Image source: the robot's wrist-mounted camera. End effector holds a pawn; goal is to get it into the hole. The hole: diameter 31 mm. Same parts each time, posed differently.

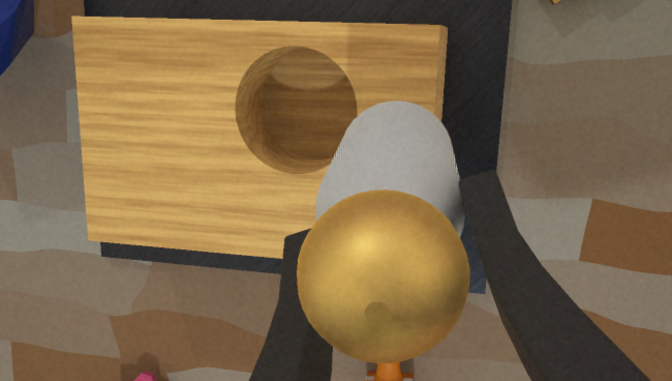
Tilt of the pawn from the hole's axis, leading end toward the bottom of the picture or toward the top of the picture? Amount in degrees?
4° up

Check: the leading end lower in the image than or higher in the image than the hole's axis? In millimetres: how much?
8.4 mm lower

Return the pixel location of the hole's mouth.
(295, 111)

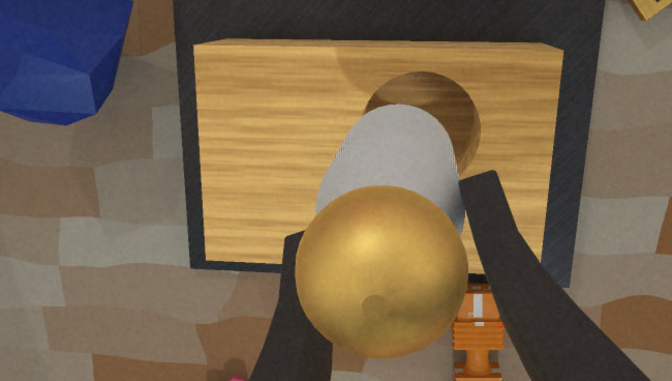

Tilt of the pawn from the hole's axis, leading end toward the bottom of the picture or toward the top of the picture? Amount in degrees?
0°

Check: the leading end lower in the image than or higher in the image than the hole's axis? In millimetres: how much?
1.7 mm lower

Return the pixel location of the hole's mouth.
(419, 132)

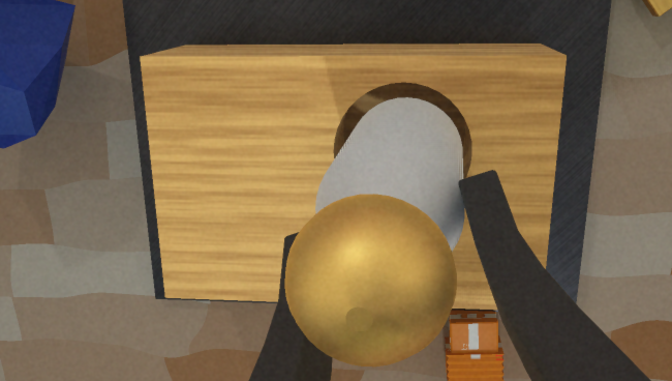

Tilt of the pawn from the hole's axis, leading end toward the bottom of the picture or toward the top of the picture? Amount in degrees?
1° up

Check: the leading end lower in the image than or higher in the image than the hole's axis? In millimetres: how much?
0.0 mm

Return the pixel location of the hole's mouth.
(402, 152)

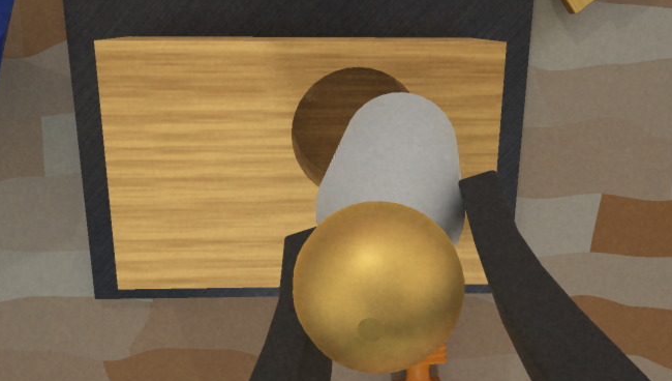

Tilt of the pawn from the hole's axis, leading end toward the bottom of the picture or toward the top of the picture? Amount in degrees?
5° up

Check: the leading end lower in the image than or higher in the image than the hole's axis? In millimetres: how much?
1.5 mm lower

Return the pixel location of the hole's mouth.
(357, 134)

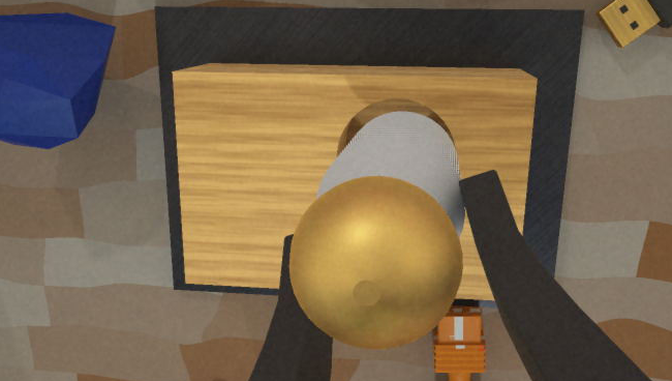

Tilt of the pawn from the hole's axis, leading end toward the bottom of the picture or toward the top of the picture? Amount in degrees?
1° down

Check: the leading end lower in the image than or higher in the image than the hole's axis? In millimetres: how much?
3.0 mm higher

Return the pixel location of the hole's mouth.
(395, 159)

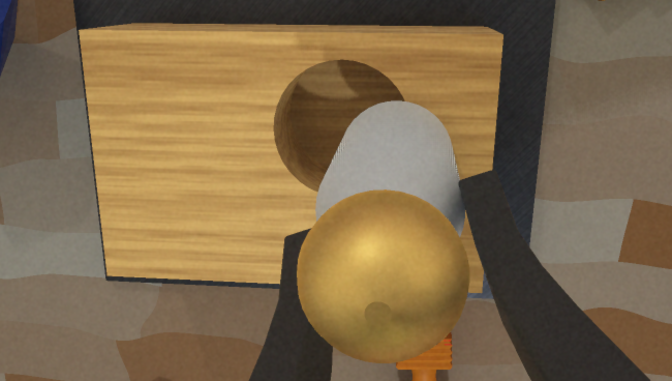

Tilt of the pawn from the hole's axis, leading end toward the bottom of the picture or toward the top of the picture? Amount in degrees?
0°

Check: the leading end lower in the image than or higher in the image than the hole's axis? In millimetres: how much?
5.5 mm lower

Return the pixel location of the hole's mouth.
(341, 130)

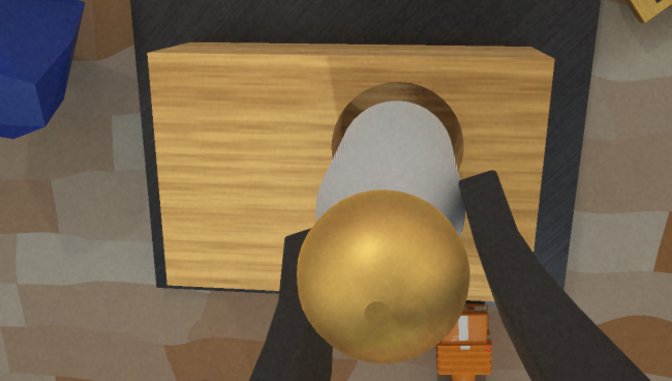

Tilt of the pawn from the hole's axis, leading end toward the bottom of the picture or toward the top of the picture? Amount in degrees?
0°

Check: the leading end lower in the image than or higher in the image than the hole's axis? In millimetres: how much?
0.0 mm

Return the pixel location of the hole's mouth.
(396, 148)

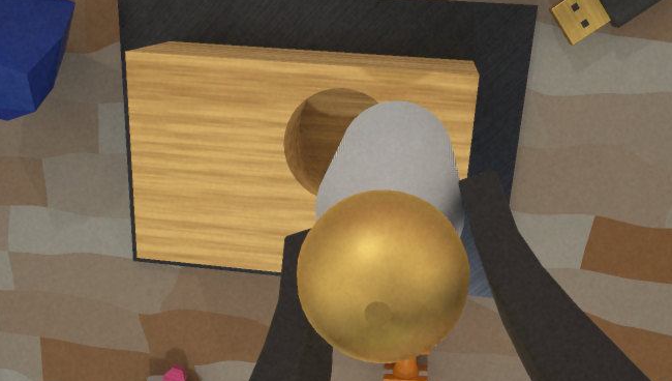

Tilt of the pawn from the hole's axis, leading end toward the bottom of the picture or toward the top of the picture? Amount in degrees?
0°

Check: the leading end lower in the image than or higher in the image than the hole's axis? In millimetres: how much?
4.5 mm higher

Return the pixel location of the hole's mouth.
(340, 147)
